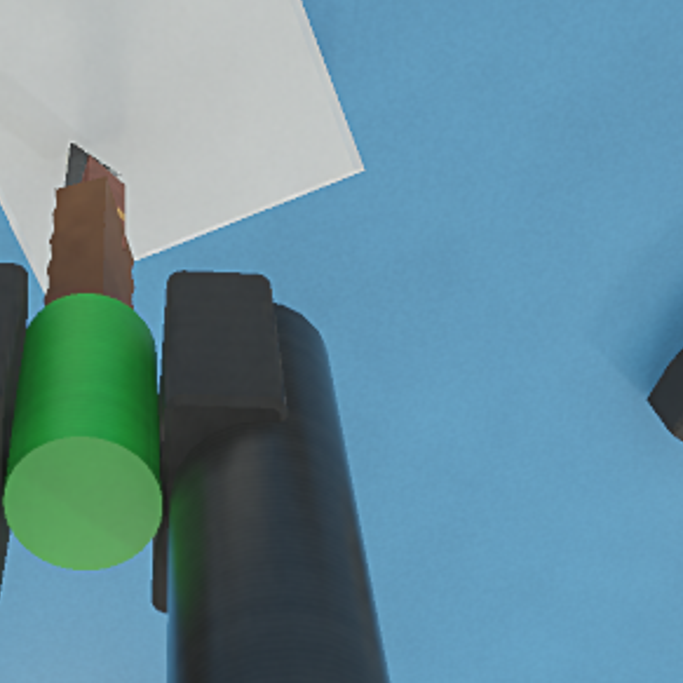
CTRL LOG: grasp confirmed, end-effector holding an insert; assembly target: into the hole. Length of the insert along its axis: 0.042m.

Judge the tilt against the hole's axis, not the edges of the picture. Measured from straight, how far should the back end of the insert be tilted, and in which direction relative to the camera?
5°, toward the camera
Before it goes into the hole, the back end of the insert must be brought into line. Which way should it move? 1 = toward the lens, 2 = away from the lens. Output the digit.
1
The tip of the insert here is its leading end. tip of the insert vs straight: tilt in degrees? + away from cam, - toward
-5°
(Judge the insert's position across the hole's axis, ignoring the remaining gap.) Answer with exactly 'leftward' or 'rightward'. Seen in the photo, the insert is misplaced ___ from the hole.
rightward
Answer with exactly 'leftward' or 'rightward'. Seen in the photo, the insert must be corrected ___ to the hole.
leftward
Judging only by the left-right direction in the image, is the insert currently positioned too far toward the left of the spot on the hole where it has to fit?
No
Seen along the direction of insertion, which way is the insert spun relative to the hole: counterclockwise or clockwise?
It's spun clockwise.
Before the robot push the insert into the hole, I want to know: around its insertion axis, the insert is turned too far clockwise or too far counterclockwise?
Too far clockwise
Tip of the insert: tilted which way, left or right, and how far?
2° to the right
